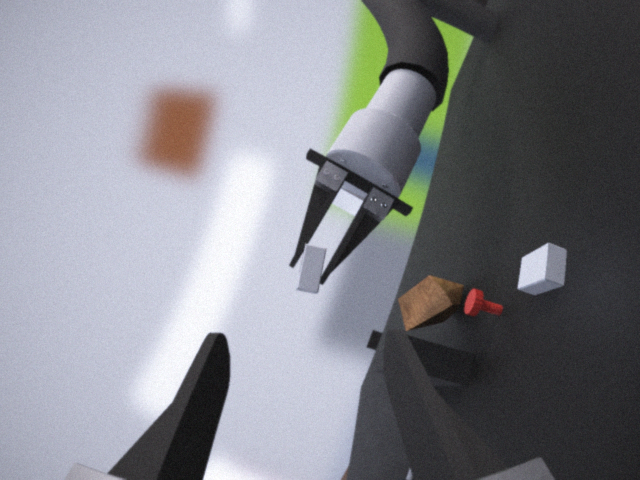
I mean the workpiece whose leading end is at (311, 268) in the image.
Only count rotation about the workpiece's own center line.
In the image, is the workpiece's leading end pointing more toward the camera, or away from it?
Toward

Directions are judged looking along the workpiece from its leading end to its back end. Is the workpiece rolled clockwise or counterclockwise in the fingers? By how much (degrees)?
19° counterclockwise

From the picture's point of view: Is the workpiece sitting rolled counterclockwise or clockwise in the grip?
Counterclockwise
